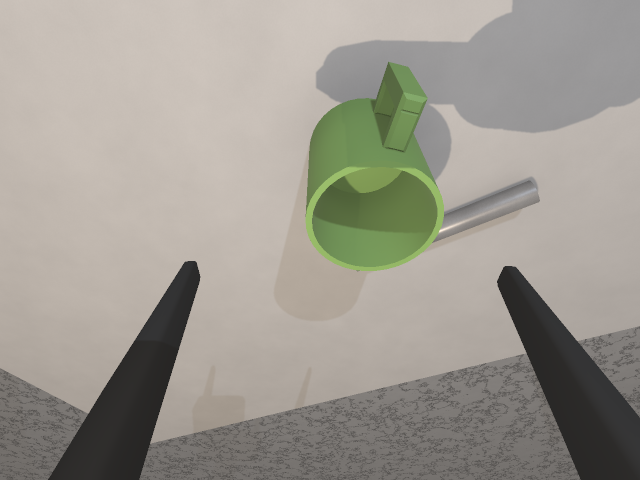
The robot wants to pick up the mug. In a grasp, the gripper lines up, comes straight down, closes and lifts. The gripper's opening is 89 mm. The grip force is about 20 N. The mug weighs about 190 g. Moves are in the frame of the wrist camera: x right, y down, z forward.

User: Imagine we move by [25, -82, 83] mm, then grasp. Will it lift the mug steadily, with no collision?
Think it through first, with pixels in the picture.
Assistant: Open fingertips: [299, 98] and [471, 101]
Their height above the table: 50 mm
Way in: clear.
The fingers overlap it by 23 mm from their tips.
Width at the pads: 12 mm
Once gripped, the pads press on it head-on.
Weight: about 190 g
Center of mass: [368, 168], 50 mm horizontally from the middle of where it's gripped
The pads can hold that.
Answer: Yes.

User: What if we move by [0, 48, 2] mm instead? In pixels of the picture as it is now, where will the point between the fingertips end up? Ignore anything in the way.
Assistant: [349, 432]

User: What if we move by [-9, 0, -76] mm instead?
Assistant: [317, 348]
